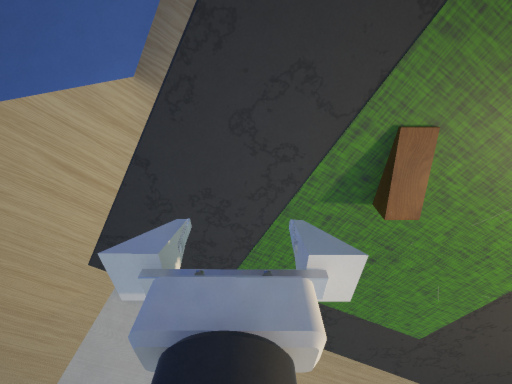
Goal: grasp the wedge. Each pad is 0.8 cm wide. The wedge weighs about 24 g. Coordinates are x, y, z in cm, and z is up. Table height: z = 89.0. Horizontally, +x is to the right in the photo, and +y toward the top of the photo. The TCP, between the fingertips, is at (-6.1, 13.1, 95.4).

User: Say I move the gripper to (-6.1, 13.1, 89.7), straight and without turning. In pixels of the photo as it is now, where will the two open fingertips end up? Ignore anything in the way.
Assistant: (205, 183) and (281, 184)

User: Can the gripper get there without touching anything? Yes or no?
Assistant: Yes

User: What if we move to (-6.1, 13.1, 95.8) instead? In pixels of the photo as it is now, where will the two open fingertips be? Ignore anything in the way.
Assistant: (190, 225) and (289, 226)

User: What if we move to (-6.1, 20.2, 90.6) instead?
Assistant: (192, 107) and (288, 109)

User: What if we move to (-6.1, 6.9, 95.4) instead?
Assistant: (202, 276) and (283, 277)

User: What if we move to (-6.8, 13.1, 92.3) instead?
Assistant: (191, 199) and (276, 199)

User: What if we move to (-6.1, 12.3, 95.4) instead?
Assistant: (192, 230) and (288, 231)

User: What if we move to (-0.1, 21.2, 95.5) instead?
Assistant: (277, 106) and (410, 108)

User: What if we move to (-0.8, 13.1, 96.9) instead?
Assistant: (264, 236) and (369, 237)
